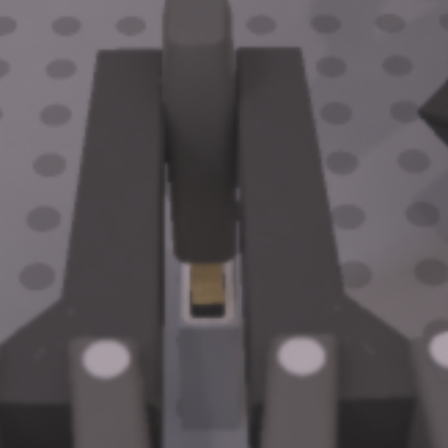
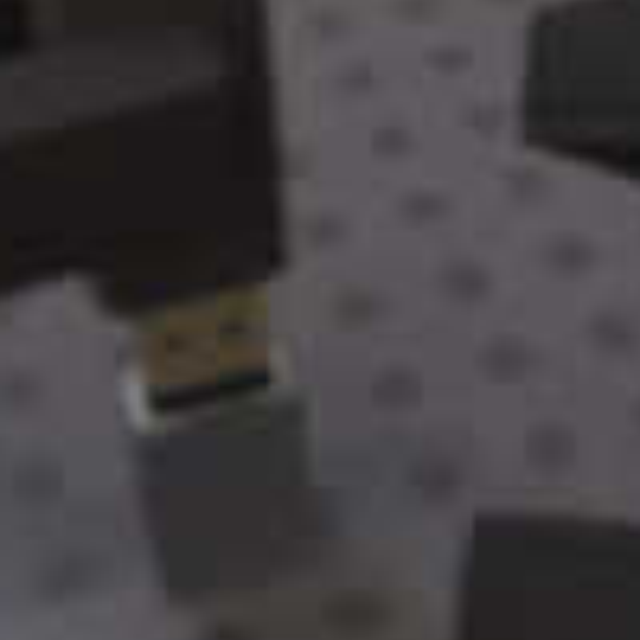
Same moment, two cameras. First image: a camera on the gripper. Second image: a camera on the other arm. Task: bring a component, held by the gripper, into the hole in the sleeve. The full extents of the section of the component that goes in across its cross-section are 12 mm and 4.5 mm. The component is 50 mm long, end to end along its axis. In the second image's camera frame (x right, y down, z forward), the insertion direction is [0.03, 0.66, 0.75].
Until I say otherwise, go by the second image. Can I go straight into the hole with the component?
Yes. It's lined up and straight, so guide it straight in.
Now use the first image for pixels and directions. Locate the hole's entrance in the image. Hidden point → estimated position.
[207, 284]
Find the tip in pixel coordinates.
[207, 272]
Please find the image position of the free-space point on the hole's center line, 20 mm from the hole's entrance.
[206, 192]
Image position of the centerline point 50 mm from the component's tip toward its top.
[196, 12]
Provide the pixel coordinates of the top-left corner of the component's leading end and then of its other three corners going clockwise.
[191, 241], [221, 241], [223, 304], [192, 305]
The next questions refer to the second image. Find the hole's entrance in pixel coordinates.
[207, 383]
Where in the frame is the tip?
[203, 362]
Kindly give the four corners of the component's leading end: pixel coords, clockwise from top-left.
[135, 362], [258, 329], [272, 362], [146, 396]
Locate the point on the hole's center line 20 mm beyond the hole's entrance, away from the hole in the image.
[189, 228]
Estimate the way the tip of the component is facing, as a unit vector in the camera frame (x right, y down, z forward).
[0.05, 0.67, 0.74]
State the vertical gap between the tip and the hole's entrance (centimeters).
0.3 cm
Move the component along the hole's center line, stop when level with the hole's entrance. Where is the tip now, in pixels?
[206, 384]
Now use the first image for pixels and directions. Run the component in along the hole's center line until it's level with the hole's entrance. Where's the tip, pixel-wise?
[207, 285]
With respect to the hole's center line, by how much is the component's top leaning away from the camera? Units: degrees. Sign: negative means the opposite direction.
-1
